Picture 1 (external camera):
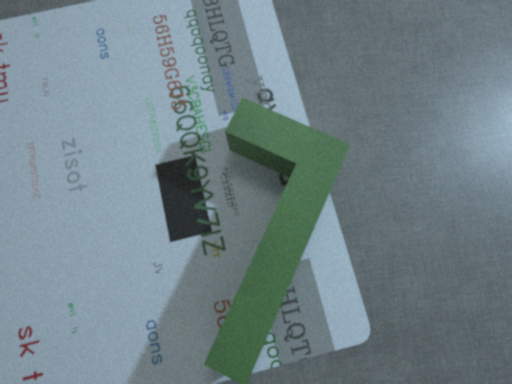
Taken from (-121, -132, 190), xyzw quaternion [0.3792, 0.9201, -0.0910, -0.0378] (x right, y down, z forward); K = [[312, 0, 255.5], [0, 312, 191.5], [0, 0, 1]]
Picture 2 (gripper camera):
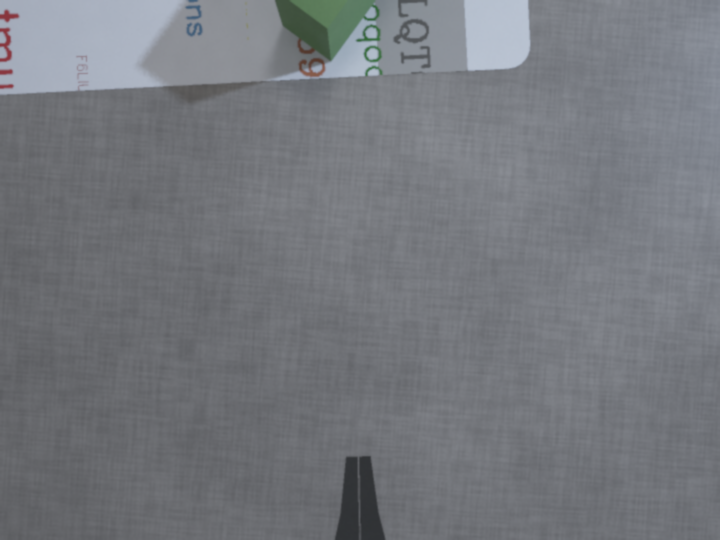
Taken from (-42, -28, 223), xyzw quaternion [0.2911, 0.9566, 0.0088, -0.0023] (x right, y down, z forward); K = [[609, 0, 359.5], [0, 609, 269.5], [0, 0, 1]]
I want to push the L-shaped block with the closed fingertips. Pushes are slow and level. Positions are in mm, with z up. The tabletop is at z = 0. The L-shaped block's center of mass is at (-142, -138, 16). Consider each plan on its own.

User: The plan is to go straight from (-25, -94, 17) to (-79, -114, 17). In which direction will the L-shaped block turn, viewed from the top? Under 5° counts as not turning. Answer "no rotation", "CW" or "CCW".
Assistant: no rotation

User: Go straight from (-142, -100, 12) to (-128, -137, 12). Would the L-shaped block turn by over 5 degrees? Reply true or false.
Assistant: true

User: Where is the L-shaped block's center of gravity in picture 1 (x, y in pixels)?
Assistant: (276, 219)

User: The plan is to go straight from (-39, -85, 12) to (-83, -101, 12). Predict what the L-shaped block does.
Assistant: It slides along with almost no turn.

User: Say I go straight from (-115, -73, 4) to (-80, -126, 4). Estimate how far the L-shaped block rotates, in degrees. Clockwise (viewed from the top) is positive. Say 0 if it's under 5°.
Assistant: 22

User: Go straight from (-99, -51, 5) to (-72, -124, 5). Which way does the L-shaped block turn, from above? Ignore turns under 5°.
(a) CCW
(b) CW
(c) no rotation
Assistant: b

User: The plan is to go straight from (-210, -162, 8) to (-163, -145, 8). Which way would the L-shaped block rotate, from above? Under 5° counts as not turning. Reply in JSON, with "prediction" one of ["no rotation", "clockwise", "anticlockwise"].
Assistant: {"prediction": "no rotation"}

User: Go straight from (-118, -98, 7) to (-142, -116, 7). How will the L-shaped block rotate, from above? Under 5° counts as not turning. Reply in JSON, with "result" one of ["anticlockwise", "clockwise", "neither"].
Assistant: {"result": "neither"}

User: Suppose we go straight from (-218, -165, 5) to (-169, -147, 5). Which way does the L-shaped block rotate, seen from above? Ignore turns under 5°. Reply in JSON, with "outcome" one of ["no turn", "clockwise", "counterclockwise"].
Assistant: {"outcome": "no turn"}
